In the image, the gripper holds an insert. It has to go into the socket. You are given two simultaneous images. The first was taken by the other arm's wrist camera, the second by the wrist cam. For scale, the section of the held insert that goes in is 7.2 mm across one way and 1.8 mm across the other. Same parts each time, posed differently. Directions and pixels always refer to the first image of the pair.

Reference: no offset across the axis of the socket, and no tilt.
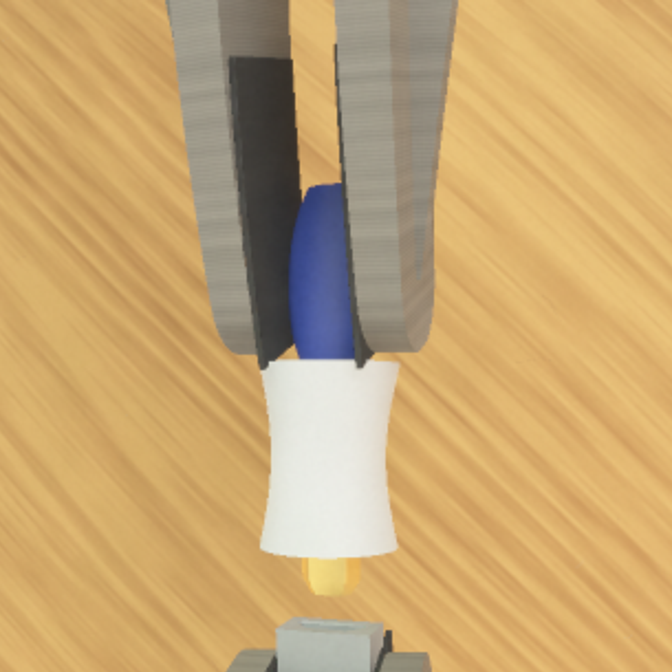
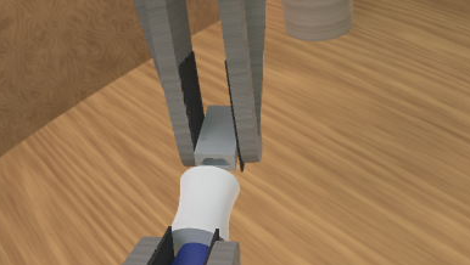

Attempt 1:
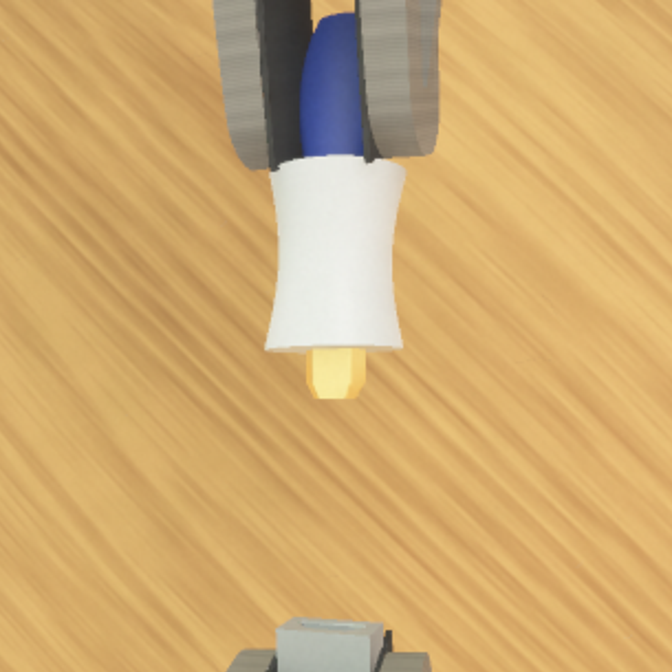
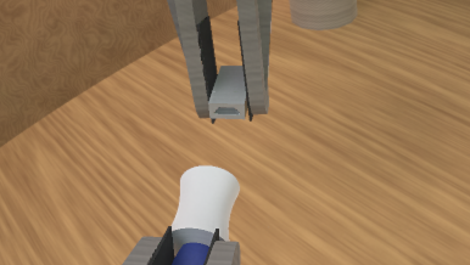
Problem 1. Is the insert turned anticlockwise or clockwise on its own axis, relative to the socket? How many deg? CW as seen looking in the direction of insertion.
0°
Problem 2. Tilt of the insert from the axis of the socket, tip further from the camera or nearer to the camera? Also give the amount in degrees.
0°
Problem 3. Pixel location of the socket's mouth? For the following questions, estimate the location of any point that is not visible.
(330, 625)
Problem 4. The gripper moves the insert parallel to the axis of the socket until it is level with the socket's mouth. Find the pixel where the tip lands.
(334, 622)

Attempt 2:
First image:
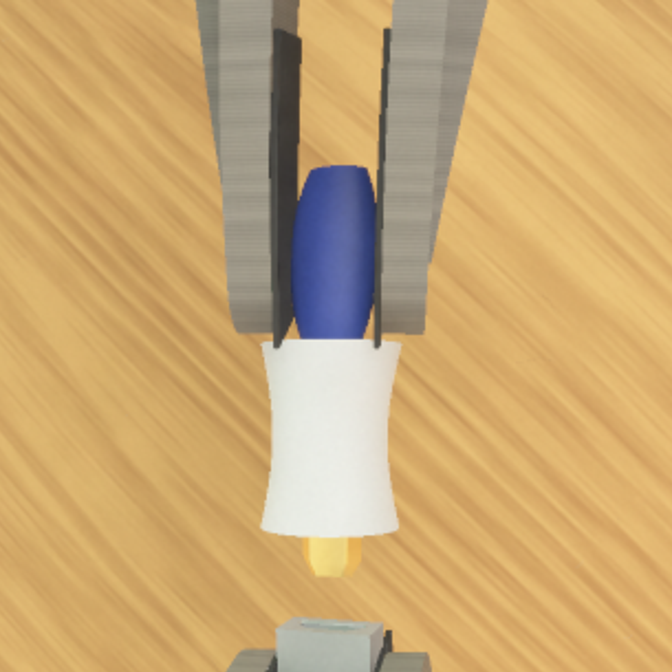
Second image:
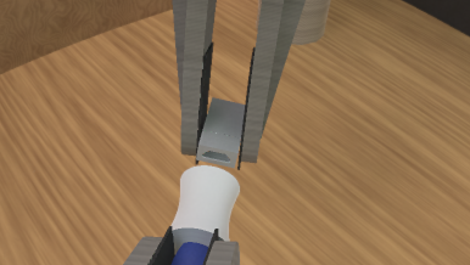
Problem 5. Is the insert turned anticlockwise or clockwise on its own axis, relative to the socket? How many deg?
0°
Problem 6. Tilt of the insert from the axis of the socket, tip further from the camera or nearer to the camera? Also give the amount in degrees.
0°
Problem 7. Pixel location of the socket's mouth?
(330, 625)
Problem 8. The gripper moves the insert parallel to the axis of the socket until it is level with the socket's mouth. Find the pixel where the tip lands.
(331, 625)

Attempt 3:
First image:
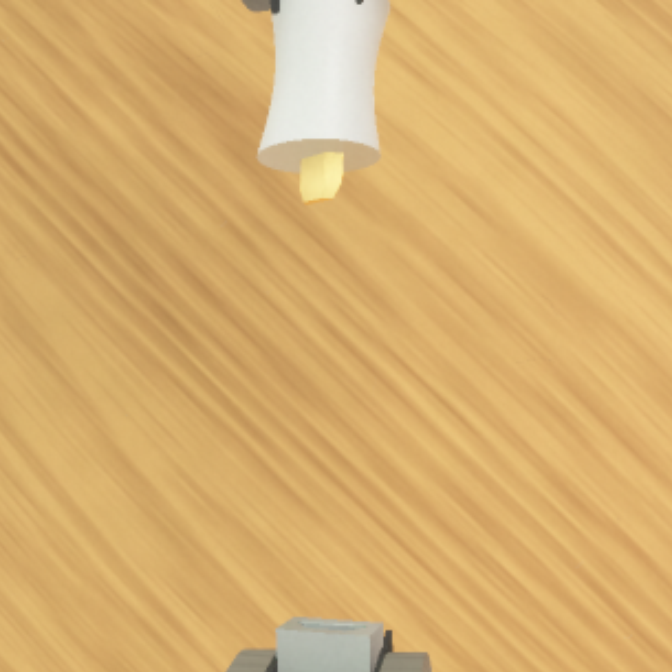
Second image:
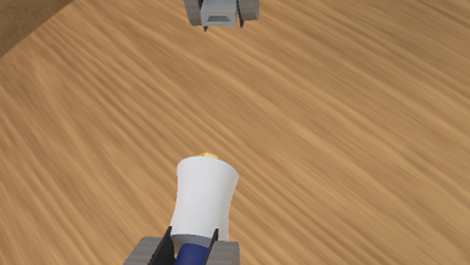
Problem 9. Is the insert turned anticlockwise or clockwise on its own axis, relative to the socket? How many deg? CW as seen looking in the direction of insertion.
28° clockwise
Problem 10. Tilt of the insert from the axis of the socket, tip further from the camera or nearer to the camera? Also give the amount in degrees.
0°
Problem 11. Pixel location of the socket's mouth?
(330, 625)
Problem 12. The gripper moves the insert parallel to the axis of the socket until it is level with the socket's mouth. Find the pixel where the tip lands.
(310, 612)

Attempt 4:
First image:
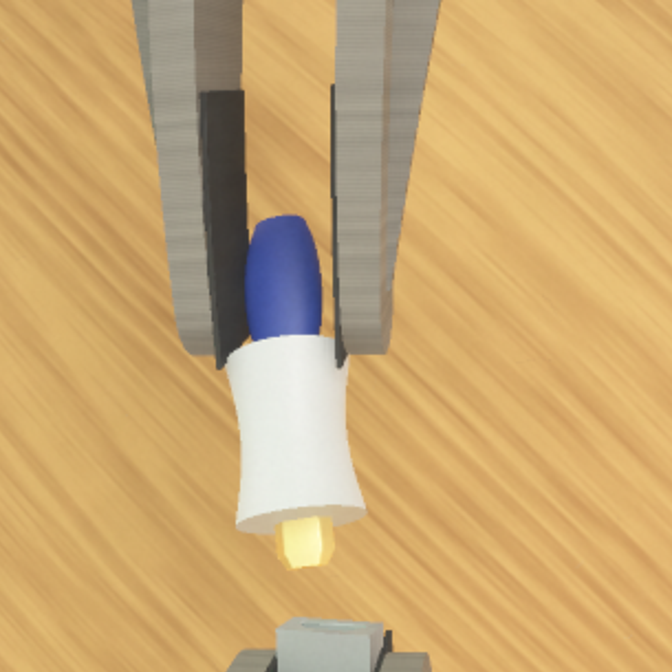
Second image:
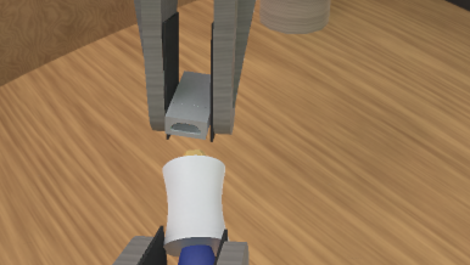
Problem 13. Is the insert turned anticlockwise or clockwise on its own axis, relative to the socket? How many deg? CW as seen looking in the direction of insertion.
9° anticlockwise
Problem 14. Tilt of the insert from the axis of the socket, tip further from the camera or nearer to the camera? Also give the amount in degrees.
20° nearer
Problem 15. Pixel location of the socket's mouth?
(330, 625)
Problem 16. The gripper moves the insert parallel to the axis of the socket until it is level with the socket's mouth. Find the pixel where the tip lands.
(307, 619)

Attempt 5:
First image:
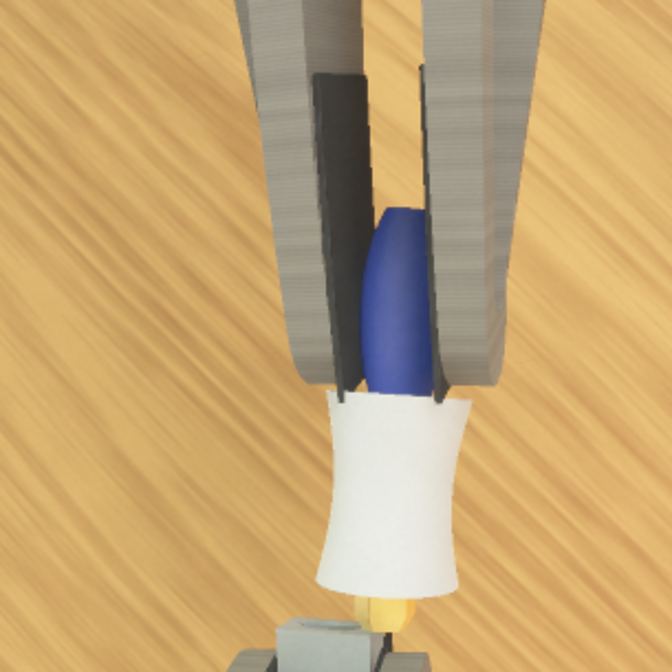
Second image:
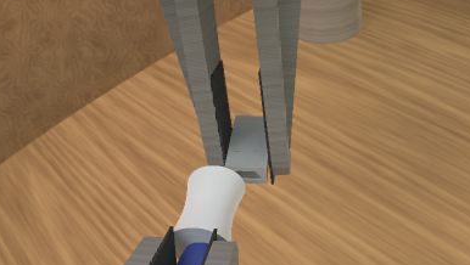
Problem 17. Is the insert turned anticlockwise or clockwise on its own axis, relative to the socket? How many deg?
27° anticlockwise
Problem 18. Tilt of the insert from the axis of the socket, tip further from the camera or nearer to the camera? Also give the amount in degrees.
1° further
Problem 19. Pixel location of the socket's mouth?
(330, 625)
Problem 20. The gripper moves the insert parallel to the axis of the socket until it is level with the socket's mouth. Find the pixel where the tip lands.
(385, 632)
